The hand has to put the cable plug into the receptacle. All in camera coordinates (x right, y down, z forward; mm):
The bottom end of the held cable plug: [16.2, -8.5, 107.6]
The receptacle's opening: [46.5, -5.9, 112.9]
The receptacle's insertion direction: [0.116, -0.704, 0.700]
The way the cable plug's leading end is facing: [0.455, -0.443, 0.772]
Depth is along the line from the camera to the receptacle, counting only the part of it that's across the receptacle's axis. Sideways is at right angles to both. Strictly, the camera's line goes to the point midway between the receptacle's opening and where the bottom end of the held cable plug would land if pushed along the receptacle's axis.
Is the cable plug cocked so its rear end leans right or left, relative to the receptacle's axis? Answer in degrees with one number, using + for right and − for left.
-16
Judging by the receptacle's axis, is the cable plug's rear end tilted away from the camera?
No
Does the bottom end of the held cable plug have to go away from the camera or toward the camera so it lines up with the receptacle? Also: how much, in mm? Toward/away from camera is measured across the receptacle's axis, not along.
Away, 14 mm
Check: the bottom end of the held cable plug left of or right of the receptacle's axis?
Left
